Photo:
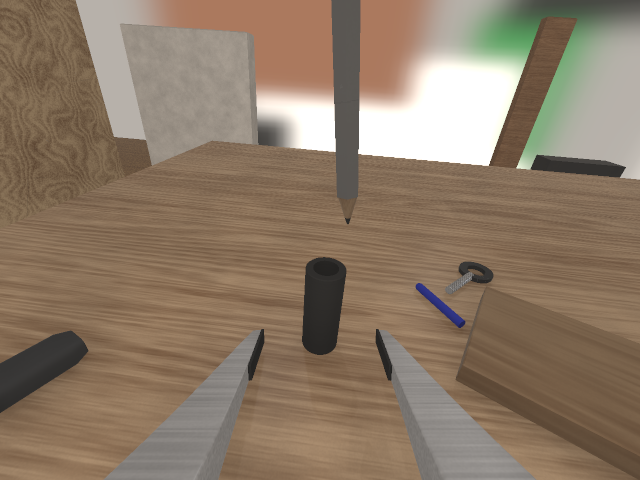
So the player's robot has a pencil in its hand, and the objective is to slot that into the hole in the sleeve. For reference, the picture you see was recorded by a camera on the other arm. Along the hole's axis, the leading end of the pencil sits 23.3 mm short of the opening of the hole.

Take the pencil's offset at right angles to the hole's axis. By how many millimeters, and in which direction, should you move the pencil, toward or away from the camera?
2.3 mm toward the camera
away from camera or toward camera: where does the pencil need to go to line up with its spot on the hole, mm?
toward camera, 2.3 mm
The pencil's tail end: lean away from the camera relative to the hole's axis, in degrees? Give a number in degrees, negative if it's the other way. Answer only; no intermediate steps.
-3
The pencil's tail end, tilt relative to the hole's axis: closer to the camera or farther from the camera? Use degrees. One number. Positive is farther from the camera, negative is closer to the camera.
-3
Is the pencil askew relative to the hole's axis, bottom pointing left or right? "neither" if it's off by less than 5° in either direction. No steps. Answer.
Right
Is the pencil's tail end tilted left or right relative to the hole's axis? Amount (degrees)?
Left, 7°
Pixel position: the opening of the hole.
(326, 268)
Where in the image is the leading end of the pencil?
(347, 223)
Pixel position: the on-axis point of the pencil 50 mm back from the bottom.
(346, 96)
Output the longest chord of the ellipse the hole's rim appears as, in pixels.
26 px
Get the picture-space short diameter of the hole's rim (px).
15 px
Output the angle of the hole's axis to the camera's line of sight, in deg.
55°
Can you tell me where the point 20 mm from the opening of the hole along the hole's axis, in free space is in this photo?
(329, 230)
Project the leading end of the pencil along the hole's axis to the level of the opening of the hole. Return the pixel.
(342, 267)
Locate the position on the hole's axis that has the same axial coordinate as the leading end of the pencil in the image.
(330, 224)
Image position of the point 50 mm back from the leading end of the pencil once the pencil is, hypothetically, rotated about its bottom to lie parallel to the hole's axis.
(364, 96)
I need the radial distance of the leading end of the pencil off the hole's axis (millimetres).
8.0 mm
